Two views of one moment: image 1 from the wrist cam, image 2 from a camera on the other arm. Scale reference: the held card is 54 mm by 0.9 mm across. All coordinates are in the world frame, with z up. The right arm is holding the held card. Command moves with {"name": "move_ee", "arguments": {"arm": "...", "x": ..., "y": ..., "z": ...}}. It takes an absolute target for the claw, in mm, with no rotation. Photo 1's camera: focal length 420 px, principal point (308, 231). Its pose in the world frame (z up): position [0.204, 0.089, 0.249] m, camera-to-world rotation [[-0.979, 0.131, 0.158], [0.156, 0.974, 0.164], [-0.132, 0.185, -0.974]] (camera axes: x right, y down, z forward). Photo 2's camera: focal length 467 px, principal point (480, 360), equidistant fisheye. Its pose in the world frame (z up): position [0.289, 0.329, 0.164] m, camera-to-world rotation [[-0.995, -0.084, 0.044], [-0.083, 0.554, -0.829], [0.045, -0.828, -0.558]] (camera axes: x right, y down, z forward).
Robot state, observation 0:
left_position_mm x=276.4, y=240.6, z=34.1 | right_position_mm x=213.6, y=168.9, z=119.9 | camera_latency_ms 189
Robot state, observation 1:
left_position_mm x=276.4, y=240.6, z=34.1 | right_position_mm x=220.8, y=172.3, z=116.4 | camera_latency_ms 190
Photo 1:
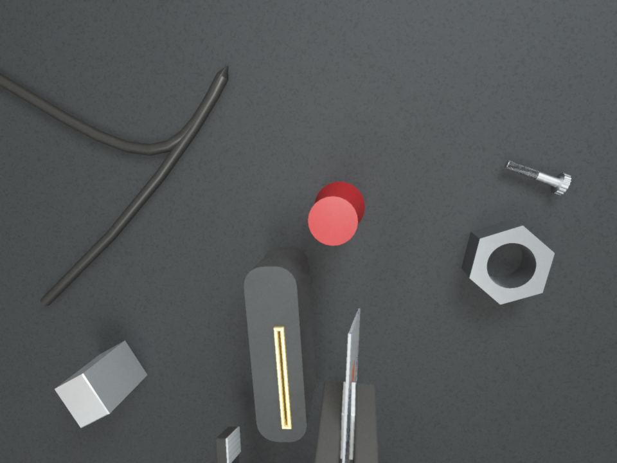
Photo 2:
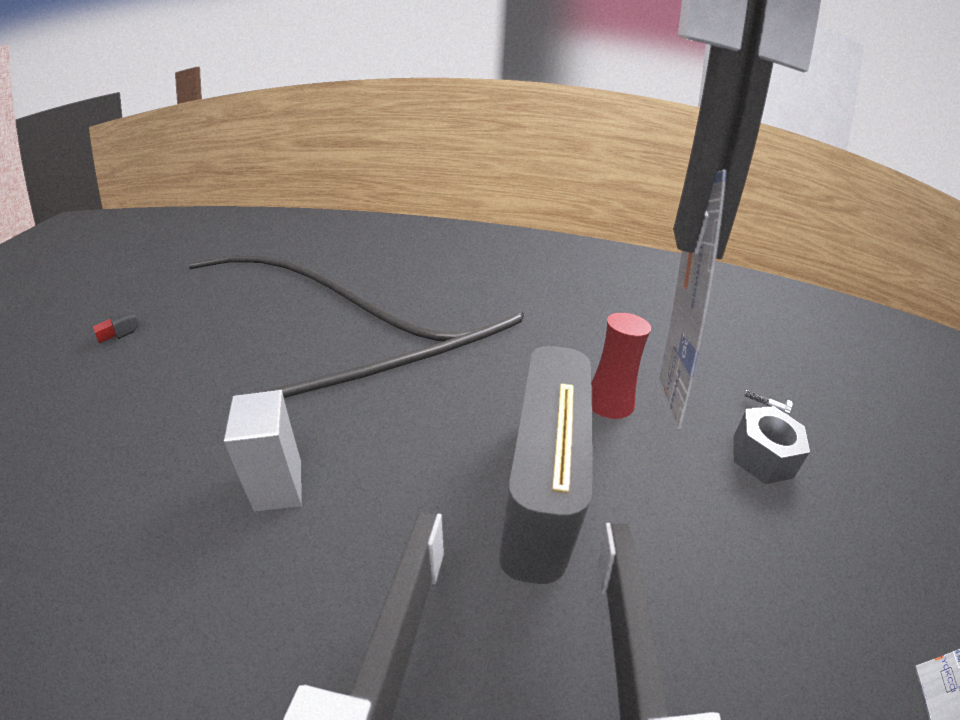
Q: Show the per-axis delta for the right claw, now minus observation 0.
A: x=7.2, y=3.4, z=-3.5

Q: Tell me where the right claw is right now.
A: x=220.8, y=172.3, z=116.4

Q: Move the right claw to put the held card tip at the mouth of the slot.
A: {"name": "move_ee", "arguments": {"arm": "right", "x": 261.9, "y": 182.8, "z": 106.8}}

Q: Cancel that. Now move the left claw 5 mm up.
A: {"name": "move_ee", "arguments": {"arm": "left", "x": 276.4, "y": 240.6, "z": 39.1}}
